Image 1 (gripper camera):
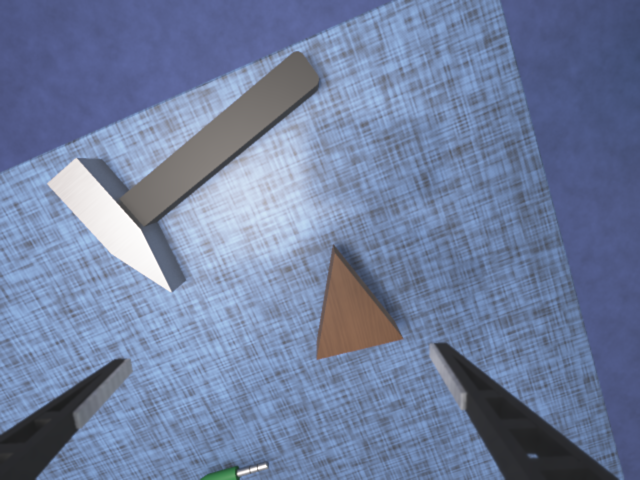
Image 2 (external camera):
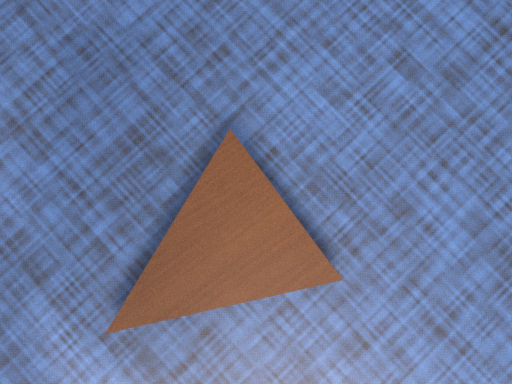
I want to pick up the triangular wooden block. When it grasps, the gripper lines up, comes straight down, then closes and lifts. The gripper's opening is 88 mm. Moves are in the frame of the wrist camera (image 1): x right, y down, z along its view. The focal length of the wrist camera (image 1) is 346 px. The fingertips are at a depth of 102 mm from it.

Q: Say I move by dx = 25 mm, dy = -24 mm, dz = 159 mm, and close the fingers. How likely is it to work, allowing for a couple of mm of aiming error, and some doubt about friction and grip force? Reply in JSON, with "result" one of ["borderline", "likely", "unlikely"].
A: {"result": "borderline"}
